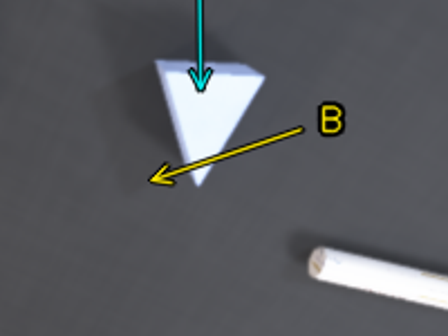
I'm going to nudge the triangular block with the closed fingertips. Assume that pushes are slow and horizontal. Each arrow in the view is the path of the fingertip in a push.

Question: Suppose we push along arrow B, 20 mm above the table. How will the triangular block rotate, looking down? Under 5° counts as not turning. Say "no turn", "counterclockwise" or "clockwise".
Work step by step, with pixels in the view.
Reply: The push goes from [301, 129] to [152, 180].
In the view, it goes mostly left.
The center of mass is at [201, 105]. Projected to the push's height, it's at [204, 108].
The push's line passes below the center of mass.
Pushing left, below the center of mass, turns it clockwise.
Answer: clockwise
